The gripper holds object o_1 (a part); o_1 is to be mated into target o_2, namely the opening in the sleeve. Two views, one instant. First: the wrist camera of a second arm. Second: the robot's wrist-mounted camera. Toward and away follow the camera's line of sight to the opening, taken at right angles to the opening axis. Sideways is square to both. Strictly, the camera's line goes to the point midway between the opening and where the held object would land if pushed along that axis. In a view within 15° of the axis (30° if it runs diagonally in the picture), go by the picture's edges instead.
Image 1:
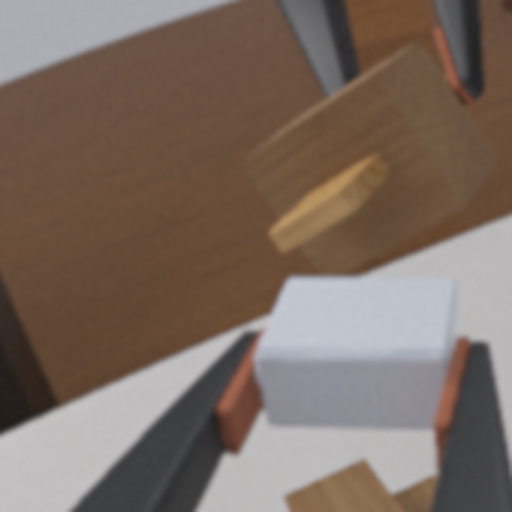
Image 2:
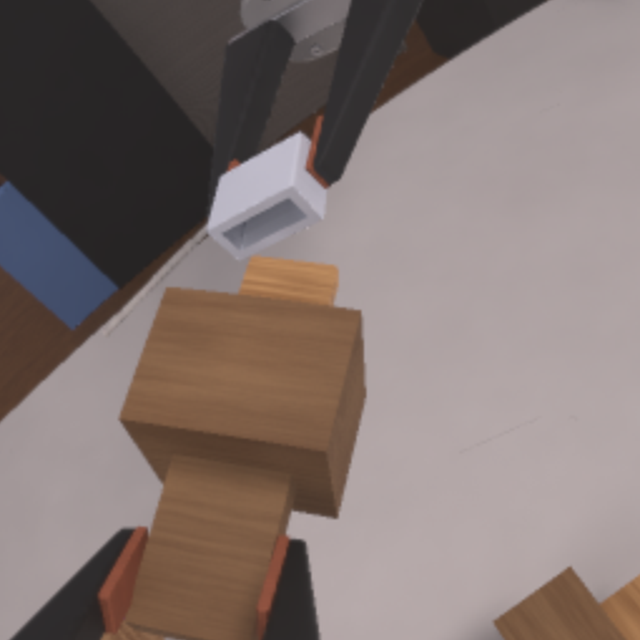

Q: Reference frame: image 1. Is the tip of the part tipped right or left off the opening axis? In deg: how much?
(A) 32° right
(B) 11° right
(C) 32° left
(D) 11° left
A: D

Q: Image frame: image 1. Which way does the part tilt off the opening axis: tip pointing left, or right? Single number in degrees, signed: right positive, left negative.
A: -11

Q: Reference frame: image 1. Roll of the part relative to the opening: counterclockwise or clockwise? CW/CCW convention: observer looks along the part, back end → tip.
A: clockwise

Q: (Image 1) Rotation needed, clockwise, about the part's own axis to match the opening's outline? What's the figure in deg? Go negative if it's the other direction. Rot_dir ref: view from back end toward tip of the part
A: -33

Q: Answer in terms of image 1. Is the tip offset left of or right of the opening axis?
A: left

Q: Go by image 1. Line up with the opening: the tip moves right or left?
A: right
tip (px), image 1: (309, 223)
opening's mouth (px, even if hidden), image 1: (374, 313)
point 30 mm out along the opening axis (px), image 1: (395, 240)
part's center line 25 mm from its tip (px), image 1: (351, 180)
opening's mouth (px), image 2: (263, 225)
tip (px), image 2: (295, 266)
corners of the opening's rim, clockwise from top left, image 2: (220, 233), (289, 197), (308, 216), (240, 251)
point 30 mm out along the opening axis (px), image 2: (249, 302)
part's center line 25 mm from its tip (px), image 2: (269, 352)
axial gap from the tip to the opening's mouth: 30.0 mm
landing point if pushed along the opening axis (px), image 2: (307, 188)
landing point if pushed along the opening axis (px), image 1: (276, 294)

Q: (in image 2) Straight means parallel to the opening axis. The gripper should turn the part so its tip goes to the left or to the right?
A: So the tip goes to the left.

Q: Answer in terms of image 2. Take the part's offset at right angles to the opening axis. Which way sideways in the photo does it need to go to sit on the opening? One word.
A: left

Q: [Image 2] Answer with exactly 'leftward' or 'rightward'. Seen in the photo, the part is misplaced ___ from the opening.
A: rightward
